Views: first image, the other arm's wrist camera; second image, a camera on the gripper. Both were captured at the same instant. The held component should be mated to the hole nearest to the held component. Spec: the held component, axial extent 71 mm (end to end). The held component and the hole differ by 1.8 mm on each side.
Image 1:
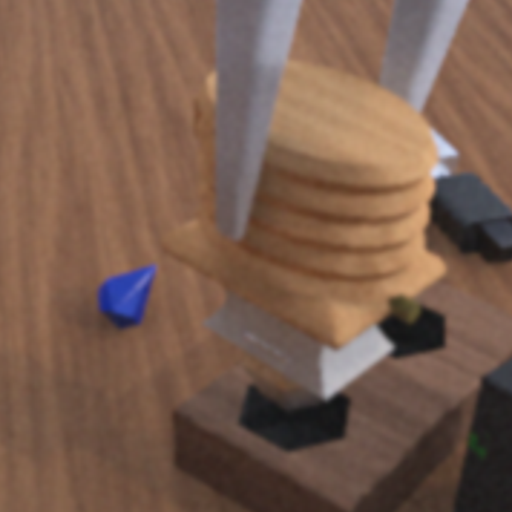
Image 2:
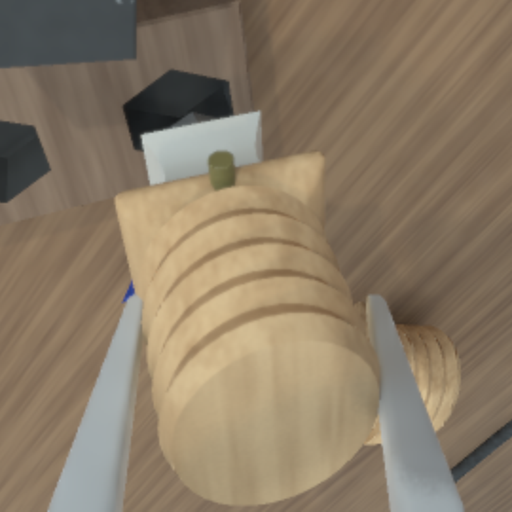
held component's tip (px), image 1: (293, 388)
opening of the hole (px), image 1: (295, 411)
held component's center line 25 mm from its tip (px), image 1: (300, 301)
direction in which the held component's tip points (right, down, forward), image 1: [-0.12, 0.76, 0.64]
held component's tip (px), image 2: (195, 136)
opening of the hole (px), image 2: (180, 115)
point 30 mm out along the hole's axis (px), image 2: (204, 210)
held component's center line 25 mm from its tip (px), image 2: (217, 217)
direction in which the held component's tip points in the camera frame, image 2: [-0.25, -0.58, 0.78]
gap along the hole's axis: 8.4 mm
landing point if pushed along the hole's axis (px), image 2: (188, 113)
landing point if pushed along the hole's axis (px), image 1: (291, 416)
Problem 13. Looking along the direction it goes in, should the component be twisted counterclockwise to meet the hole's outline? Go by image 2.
Yes.
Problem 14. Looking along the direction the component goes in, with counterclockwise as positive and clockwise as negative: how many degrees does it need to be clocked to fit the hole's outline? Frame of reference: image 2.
3°
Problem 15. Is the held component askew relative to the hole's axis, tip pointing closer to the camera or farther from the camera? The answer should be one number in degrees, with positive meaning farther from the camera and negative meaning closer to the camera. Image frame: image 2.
1
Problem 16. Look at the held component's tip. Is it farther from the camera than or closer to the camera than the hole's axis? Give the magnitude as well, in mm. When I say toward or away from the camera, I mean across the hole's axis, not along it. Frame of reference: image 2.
0.2 mm closer
